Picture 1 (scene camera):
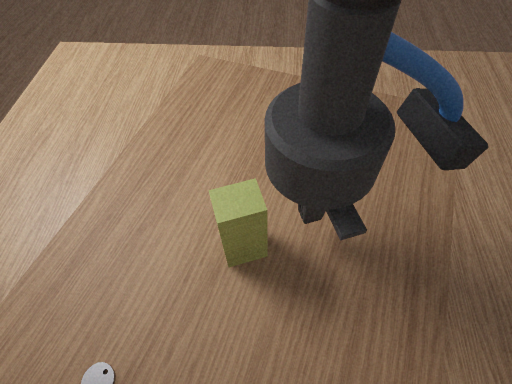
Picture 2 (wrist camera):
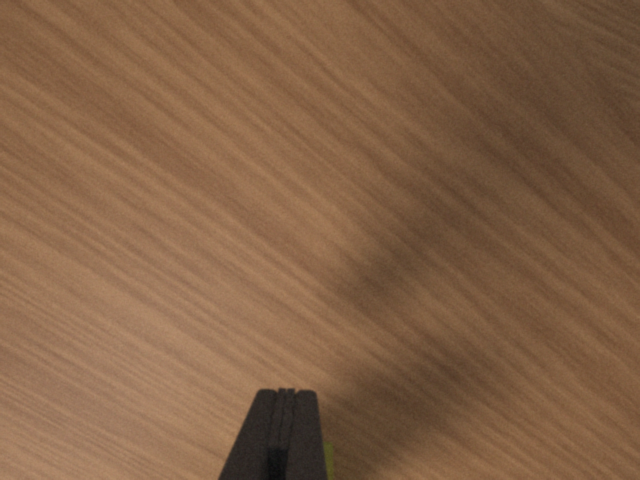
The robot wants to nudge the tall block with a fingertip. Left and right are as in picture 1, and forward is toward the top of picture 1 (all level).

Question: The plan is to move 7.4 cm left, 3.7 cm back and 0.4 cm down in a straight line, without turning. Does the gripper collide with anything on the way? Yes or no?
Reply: Yes
